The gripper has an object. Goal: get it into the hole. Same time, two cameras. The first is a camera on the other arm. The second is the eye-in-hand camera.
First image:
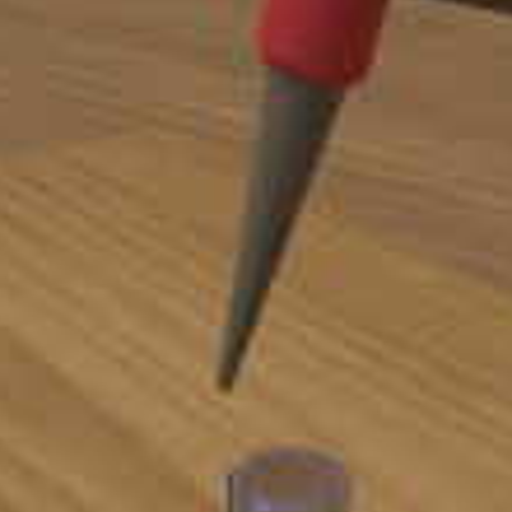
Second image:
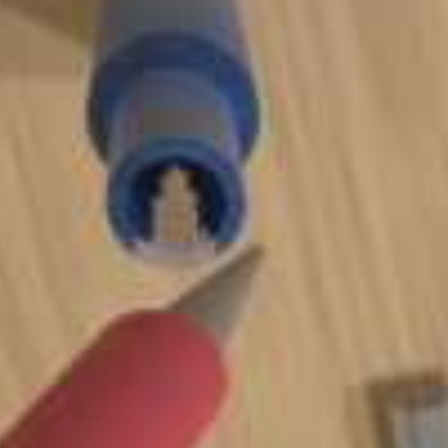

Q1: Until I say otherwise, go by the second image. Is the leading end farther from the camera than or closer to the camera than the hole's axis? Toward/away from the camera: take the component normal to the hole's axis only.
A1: Farther
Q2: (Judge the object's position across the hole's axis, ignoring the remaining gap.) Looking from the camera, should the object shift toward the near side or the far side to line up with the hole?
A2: Near side
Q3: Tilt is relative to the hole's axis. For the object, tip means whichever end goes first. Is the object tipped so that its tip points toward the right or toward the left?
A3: Its tip points toward the right.
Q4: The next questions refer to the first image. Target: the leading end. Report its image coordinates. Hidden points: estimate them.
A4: [223, 388]
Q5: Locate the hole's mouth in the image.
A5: [289, 477]
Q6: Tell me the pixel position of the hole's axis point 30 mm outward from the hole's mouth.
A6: [296, 216]
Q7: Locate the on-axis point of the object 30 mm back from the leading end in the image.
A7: [299, 105]
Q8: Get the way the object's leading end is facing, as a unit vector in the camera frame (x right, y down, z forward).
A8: [-0.29, 0.87, 0.40]
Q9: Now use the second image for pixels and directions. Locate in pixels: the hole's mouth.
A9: [176, 205]
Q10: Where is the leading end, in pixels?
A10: [257, 252]
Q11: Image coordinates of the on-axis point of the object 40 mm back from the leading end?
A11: [137, 401]
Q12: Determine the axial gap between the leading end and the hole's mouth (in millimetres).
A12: 11.6 mm
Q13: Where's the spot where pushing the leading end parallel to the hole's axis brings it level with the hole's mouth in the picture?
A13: [252, 218]
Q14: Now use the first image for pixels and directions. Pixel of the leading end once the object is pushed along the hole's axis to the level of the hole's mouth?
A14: [223, 485]
